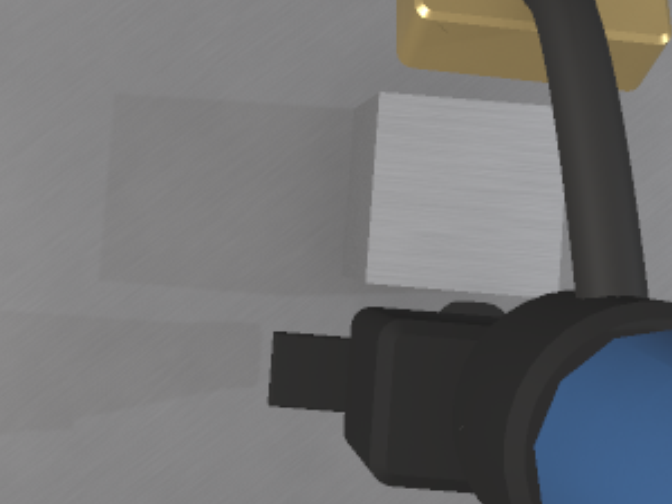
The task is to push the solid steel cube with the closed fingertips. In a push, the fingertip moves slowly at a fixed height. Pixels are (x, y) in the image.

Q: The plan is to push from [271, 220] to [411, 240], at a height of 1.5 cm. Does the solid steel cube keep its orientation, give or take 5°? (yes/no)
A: no
